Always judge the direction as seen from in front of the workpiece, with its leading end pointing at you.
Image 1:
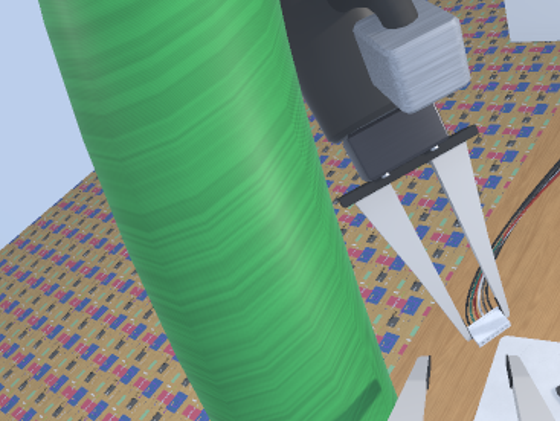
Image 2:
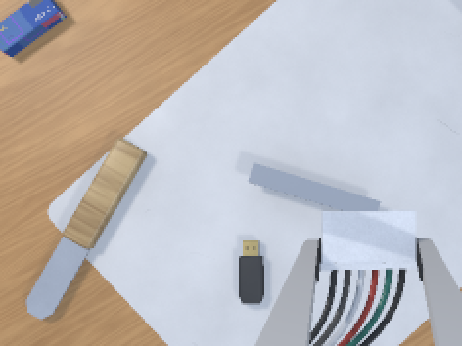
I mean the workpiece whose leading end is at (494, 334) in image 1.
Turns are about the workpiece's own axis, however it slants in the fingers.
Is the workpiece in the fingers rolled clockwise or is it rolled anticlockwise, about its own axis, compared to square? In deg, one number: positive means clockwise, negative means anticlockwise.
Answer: -6.0
